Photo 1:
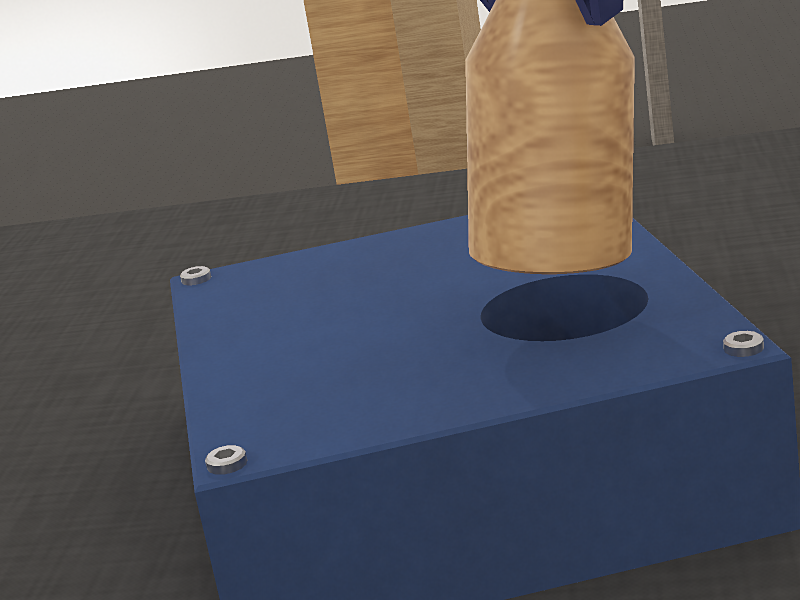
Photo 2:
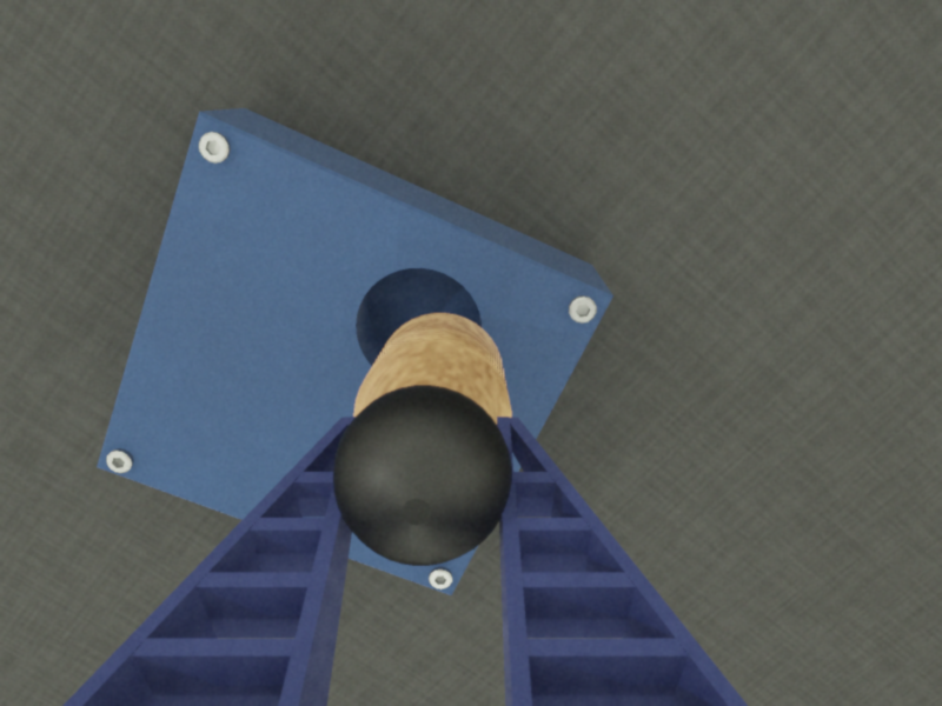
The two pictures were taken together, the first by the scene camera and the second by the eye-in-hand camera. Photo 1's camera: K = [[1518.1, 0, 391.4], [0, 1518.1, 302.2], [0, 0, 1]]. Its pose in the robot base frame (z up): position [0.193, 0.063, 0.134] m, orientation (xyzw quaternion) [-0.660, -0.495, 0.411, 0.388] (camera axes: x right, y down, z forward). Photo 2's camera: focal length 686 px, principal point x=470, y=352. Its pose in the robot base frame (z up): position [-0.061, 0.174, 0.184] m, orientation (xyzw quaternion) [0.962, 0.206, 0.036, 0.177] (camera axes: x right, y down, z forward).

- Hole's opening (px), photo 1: x=563, y=306
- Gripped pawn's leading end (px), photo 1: x=549, y=253
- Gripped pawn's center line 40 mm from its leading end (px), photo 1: x=549, y=13
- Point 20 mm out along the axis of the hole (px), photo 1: x=550, y=199
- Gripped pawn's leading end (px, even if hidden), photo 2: x=440, y=374
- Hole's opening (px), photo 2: x=418, y=329
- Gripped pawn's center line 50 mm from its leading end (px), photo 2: x=426, y=454
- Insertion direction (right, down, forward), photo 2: [0.00, -0.36, 0.93]
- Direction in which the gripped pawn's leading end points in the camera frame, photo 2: [0.00, -0.21, 0.98]
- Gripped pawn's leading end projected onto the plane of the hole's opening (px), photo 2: x=443, y=352
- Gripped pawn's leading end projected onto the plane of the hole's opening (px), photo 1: x=559, y=324
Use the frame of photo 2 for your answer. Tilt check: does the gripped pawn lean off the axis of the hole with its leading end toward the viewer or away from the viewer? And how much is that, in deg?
Away, 9°
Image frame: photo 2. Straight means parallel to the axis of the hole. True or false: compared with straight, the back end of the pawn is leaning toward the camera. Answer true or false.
true
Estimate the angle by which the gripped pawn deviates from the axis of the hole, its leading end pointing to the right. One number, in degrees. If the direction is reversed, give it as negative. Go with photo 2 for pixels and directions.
1
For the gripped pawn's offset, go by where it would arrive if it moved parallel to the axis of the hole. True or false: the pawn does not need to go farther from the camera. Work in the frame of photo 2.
True
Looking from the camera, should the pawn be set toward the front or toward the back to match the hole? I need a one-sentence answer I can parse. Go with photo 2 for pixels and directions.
It should be set toward the front.
